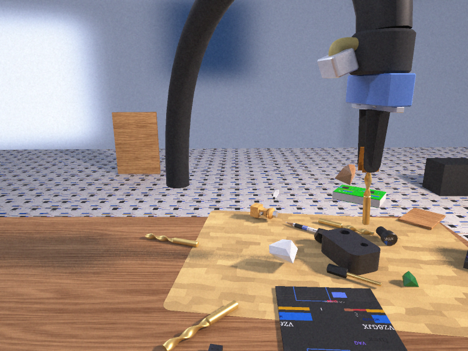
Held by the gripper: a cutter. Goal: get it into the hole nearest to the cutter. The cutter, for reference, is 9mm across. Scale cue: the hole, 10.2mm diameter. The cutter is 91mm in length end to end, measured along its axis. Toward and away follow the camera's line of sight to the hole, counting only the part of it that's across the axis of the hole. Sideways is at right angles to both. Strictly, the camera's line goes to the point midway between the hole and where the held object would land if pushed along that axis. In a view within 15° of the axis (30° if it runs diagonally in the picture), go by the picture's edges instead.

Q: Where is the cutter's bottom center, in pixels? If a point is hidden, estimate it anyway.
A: (365, 223)
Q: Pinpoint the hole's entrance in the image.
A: (364, 244)
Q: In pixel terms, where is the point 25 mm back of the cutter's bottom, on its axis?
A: (366, 206)
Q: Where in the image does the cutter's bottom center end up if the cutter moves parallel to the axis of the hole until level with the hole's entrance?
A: (363, 242)
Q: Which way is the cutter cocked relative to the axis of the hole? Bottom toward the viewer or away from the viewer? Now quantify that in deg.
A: 5° away
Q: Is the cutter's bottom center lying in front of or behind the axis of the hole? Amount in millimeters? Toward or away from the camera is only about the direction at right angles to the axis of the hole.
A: Can't tell exactly from this view: probably between 2.0 mm in front and 11.0 mm behind. A closer look or another angle would help.
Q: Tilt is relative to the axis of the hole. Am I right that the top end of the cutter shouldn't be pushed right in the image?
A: No
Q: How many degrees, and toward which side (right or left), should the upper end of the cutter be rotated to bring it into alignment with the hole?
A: 3° to the right
